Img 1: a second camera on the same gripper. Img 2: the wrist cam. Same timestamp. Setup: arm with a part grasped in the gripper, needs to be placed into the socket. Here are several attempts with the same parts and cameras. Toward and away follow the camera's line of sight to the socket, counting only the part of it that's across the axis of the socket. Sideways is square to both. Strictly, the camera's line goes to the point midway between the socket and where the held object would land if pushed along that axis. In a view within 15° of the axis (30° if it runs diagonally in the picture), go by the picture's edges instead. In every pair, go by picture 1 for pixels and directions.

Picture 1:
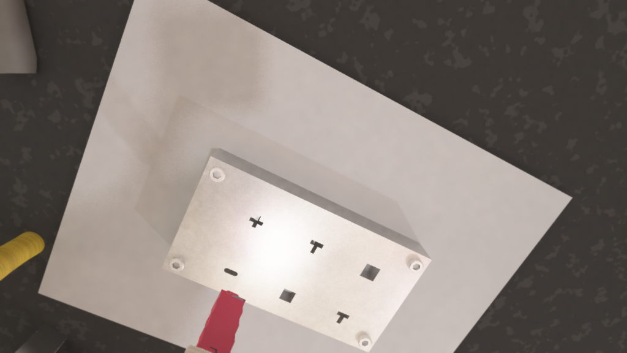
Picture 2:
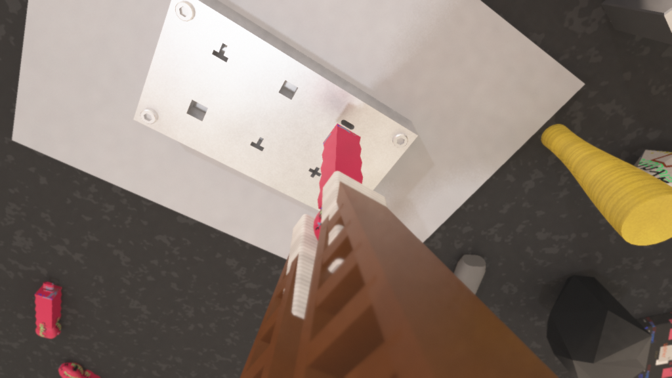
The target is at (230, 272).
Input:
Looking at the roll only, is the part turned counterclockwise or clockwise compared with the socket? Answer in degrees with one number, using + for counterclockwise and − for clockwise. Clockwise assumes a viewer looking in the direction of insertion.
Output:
-1
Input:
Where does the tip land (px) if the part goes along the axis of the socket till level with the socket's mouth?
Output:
(237, 277)

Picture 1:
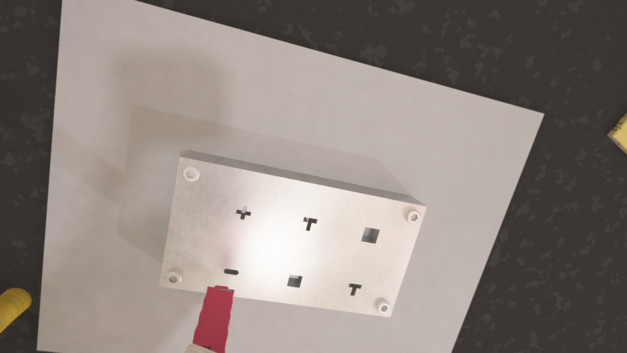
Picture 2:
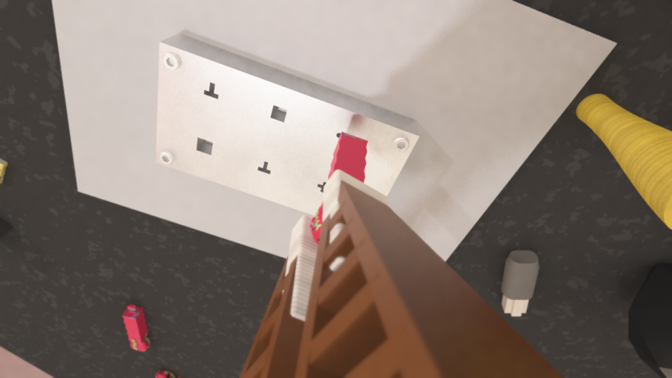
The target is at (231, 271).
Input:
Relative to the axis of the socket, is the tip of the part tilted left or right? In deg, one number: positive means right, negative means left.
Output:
0
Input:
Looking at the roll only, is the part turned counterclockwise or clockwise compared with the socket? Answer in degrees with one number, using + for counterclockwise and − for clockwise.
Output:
0
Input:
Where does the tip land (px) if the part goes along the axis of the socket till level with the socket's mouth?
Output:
(223, 279)

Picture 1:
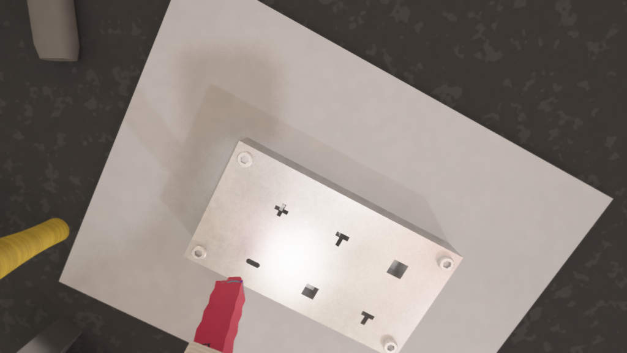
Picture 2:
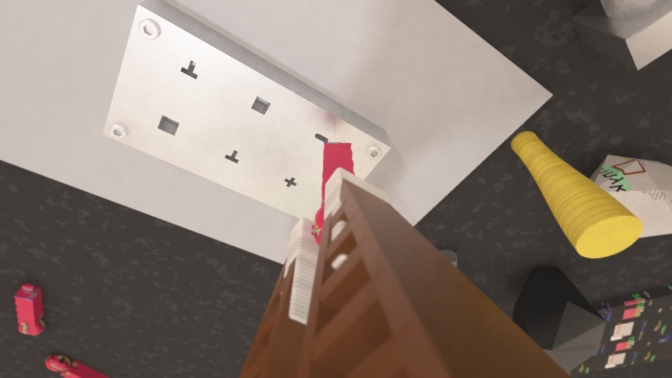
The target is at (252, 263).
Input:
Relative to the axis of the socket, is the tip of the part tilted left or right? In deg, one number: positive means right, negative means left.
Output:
-5
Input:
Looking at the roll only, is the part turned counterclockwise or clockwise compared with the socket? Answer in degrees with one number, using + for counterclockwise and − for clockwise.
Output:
+30
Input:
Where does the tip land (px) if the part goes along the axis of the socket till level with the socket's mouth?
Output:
(239, 267)

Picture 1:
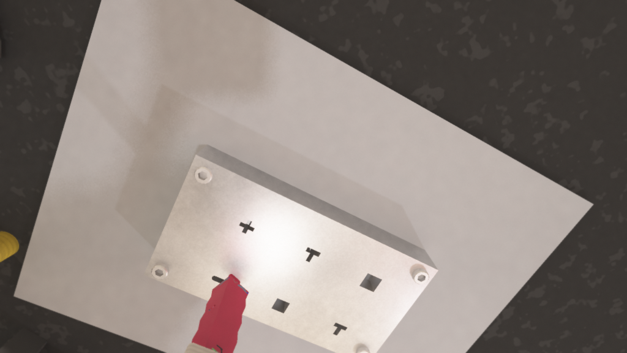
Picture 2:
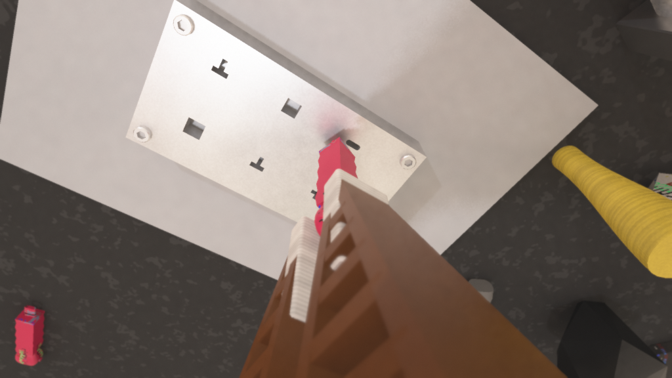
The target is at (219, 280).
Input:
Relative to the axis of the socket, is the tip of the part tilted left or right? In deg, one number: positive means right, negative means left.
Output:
0
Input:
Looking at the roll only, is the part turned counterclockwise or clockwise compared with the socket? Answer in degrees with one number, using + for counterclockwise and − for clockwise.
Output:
-21
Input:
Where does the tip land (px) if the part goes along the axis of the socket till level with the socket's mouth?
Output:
(234, 278)

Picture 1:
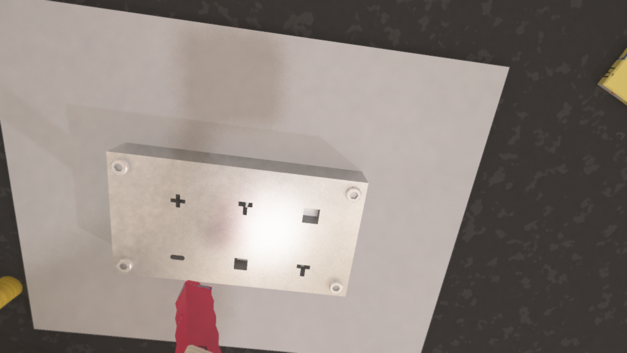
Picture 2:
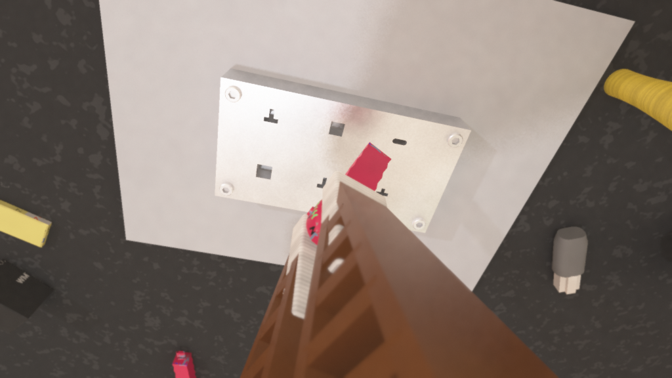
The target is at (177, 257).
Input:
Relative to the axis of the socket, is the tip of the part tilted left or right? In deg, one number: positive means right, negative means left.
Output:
-17
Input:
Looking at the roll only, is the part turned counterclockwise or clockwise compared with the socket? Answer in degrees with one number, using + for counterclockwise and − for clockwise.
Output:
-20
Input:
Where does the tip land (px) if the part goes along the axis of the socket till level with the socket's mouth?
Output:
(204, 260)

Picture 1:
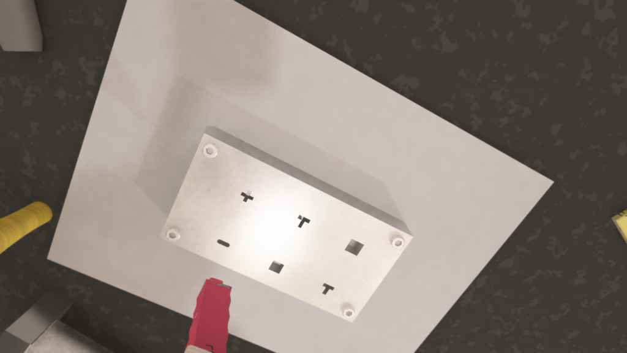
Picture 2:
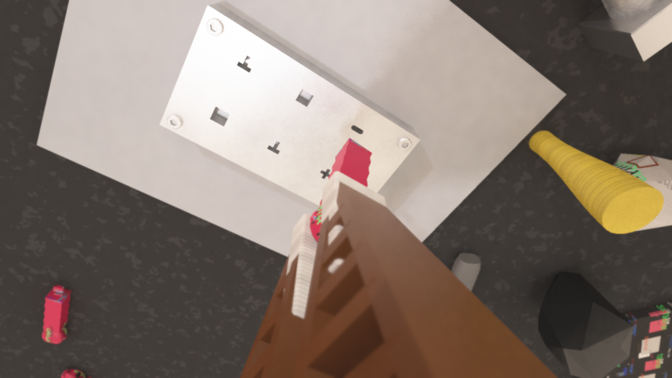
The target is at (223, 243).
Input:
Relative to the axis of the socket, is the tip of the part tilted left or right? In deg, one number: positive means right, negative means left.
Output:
-9
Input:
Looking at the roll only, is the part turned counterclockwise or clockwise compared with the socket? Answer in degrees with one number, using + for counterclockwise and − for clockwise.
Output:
0
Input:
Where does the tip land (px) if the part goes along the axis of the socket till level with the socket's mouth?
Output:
(230, 248)
